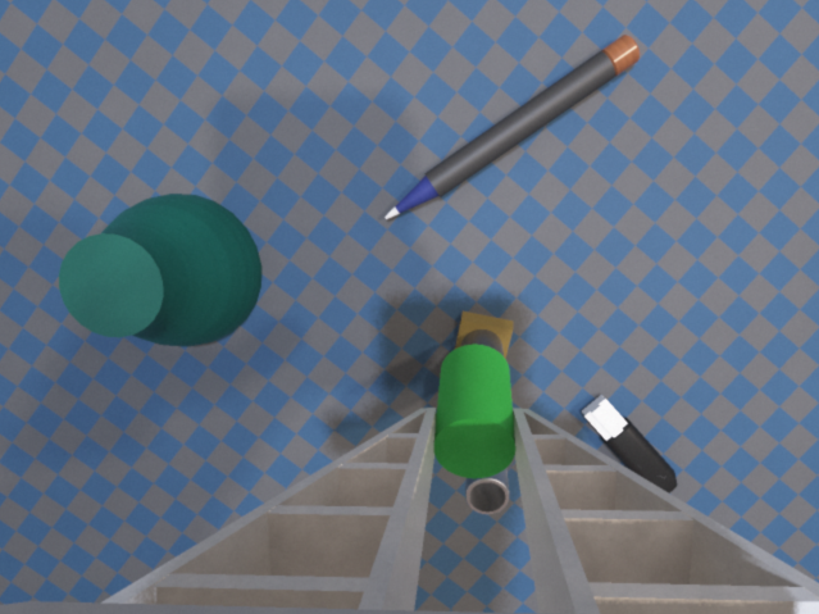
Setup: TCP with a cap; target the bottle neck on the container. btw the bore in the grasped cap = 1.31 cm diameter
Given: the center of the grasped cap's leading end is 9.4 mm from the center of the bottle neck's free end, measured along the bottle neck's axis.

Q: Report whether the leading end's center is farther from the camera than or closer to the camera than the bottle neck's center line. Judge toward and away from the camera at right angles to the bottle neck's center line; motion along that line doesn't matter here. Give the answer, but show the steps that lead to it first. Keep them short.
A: Leading end at [474, 371], bottle neck at [487, 497]
Gap along the axis ≈ 9.4 mm
Pushed straight on, it lands at [474, 354]
Its miss has a component of 142.7 px closer to the camera
Scale that way ≈ 3.32 px/mm
Offset = 142.7 / 3.32 = 43.0 mm
Answer: closer
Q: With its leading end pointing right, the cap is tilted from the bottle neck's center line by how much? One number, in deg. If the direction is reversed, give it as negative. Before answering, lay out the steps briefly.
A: Leading end at [474, 371]
20 mm back along its center line: [474, 433]
If it were straight, that would be at [475, 418]
The difference has a component of 1.6 px left
At about 5.1 px/mm, that's 1.6 / 5.1 = 0.3 mm
Its rear end leans asin(0.3 / 20) = 1° that way, so its leading end points right
Answer: +1
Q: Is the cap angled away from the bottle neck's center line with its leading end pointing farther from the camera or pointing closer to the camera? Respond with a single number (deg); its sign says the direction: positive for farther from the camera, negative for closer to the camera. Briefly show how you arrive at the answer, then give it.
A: If it were straight, the cap would be seen about 27° from end-on
It's seen about 37° from end-on
Its rear end leans 37 - 27 = 10° farther from the camera, so its leading end points closer to the camera
Answer: -10
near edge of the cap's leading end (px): [473, 343]
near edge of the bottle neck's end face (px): [486, 479]
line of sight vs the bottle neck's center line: 40°
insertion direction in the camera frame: [0.05, -0.36, 0.93]
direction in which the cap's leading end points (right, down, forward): [0.05, -0.51, 0.86]
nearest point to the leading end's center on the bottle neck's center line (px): [488, 521]
